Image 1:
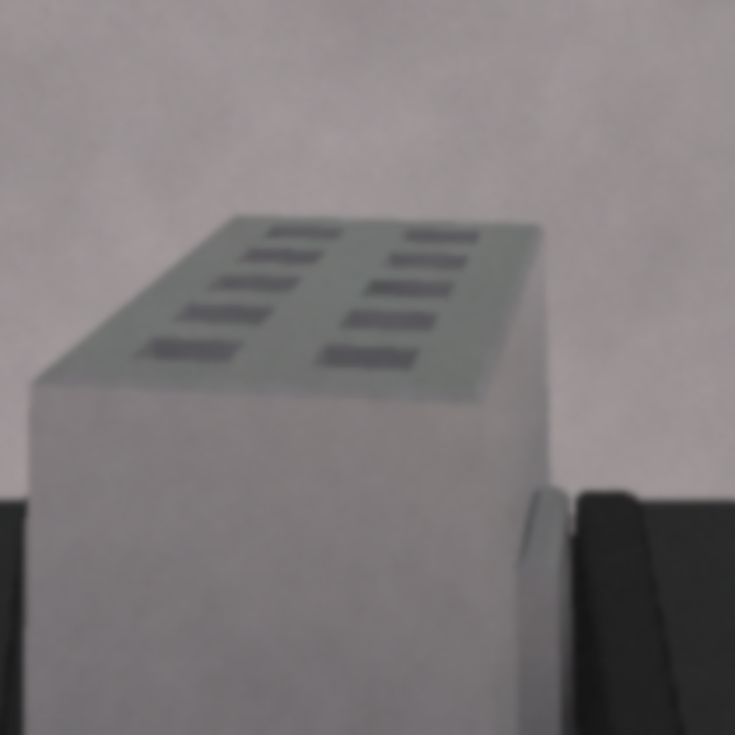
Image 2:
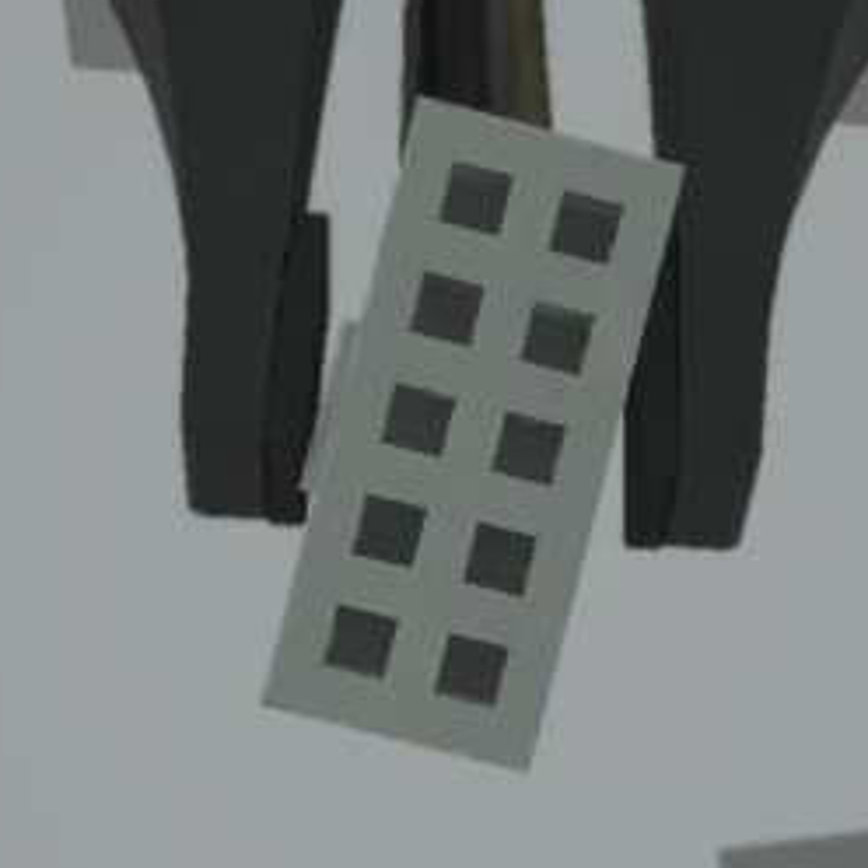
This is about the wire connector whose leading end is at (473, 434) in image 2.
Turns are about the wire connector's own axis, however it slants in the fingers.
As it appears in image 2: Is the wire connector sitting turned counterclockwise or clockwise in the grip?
Clockwise
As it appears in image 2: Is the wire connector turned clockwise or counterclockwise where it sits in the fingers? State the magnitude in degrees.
10.8° clockwise
